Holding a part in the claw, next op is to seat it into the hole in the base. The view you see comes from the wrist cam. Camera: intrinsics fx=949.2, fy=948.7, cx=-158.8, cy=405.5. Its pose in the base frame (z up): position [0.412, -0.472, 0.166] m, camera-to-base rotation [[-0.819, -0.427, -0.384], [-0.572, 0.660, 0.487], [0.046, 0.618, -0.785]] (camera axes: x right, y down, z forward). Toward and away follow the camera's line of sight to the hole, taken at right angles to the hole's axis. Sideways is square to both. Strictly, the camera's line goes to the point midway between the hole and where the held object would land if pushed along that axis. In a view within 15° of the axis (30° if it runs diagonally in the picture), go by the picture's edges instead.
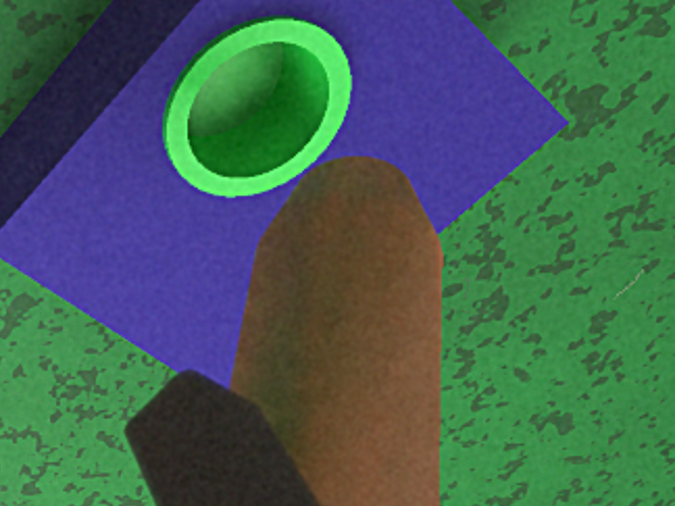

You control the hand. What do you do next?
Swing the part's back end 25° up in the image and 12° away from the camera, pivoting on its tip. Move the part 1 mm towards the camera. Then guide it straight in.
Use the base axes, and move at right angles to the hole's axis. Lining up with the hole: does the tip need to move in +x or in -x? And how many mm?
+x, 1 mm
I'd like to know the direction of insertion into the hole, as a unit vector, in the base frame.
[0.00, 0.00, -1.00]
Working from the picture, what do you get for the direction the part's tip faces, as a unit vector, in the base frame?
[-0.22, -0.41, -0.88]
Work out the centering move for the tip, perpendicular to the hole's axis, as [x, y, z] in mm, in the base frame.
[0.6, 0.0, 0.0]
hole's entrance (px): [257, 113]
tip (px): [350, 202]
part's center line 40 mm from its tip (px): [326, 432]
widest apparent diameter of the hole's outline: 158 px
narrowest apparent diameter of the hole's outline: 118 px
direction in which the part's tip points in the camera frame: [0.37, -0.73, 0.58]
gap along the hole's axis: 30 mm
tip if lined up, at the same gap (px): [347, 200]
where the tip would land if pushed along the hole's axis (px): [260, 115]
